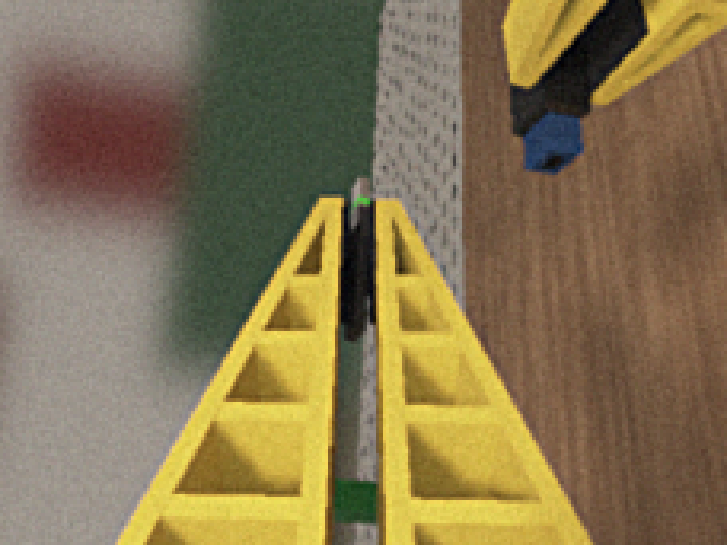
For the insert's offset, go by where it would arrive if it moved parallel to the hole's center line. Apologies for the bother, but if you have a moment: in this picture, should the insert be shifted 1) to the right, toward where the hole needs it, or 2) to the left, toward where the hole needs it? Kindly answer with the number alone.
1
